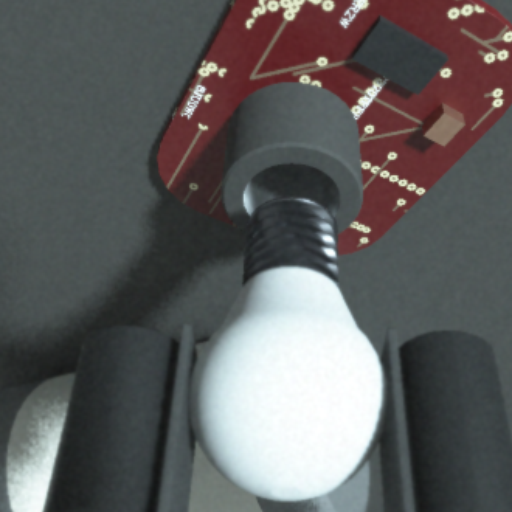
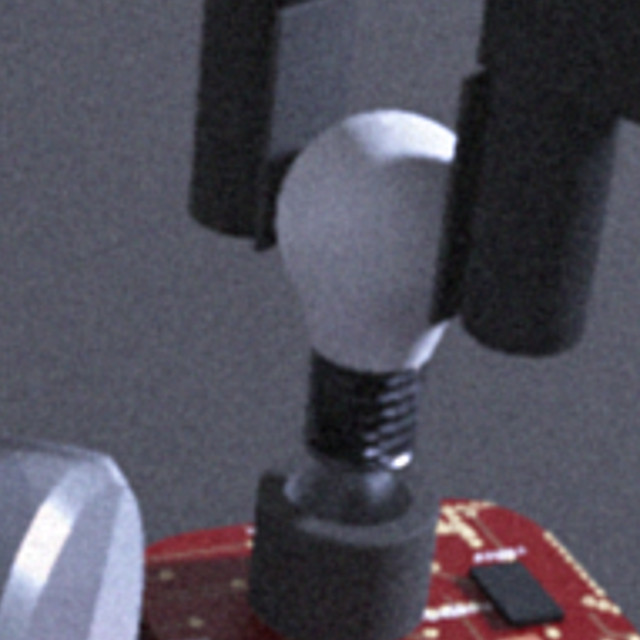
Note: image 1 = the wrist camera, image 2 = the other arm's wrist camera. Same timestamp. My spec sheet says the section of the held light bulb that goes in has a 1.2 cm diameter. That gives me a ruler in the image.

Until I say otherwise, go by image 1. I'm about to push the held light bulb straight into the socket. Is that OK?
Yes. It's lined up and straight, so push it straight in.
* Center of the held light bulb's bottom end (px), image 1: (291, 227)
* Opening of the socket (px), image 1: (292, 200)
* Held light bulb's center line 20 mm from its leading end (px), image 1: (289, 357)
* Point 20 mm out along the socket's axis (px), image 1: (290, 320)
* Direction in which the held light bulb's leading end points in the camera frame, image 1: [0.01, -0.79, 0.61]
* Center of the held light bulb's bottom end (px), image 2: (357, 447)
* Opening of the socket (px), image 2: (349, 494)
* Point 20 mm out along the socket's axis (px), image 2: (370, 321)
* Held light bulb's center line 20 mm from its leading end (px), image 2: (379, 270)
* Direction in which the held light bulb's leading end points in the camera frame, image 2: [-0.09, 0.86, 0.51]
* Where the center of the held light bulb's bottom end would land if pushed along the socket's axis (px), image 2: (352, 492)
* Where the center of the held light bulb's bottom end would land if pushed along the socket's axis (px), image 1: (292, 198)
